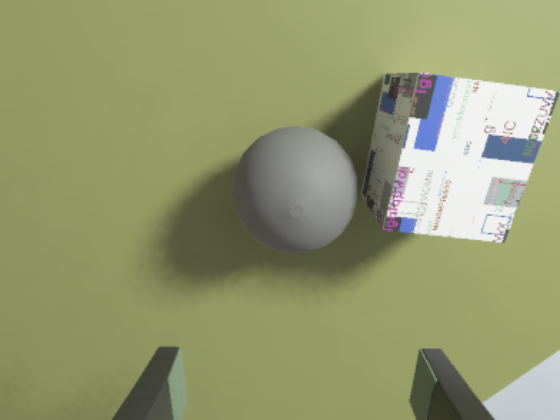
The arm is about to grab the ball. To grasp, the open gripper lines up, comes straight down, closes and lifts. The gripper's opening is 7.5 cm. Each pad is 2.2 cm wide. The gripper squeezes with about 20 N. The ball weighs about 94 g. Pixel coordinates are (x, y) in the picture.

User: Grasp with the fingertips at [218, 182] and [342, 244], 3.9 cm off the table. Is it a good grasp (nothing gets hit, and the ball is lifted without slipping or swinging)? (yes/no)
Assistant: yes
